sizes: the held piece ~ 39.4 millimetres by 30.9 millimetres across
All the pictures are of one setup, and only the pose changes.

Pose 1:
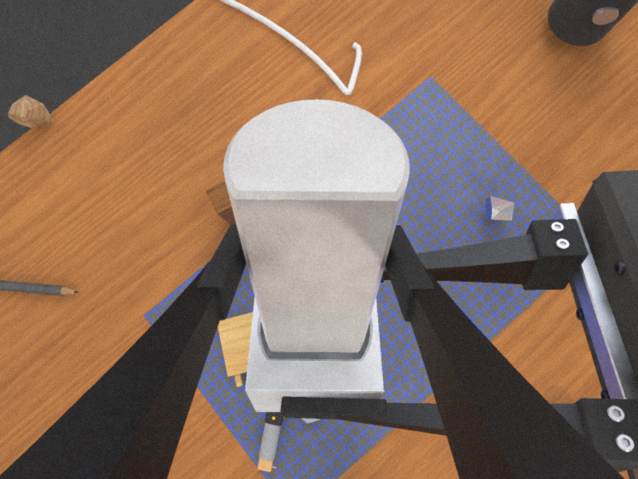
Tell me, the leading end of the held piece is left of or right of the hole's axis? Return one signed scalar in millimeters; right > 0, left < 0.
0.0
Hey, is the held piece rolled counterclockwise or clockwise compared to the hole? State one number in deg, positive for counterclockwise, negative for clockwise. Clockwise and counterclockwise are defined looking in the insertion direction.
0
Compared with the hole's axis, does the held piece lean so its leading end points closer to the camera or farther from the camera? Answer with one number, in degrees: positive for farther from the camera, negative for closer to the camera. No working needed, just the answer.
0
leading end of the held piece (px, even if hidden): (315, 324)
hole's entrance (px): (315, 325)

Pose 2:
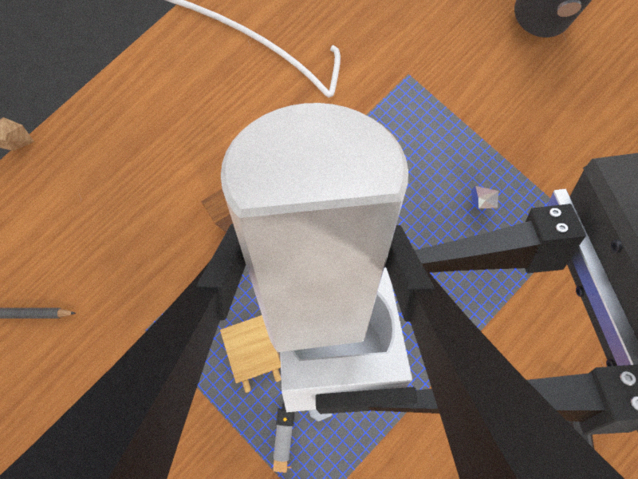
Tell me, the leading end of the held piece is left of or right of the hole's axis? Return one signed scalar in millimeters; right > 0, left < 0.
-9.2
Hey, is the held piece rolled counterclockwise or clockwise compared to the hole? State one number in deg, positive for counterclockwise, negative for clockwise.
2
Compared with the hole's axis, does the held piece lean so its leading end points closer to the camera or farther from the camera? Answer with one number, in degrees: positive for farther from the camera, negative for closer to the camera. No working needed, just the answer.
3
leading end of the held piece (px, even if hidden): (317, 319)
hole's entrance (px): (339, 323)

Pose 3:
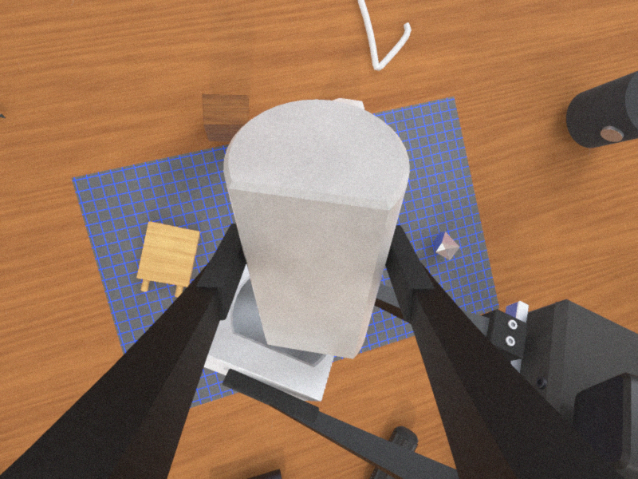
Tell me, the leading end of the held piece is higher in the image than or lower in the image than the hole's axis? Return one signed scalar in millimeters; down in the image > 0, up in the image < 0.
7.0
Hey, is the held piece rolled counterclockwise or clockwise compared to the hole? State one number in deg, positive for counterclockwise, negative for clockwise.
6
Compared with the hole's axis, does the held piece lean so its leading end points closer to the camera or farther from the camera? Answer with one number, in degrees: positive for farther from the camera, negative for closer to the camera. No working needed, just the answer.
16
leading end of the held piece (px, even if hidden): (315, 324)
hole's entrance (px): (286, 317)
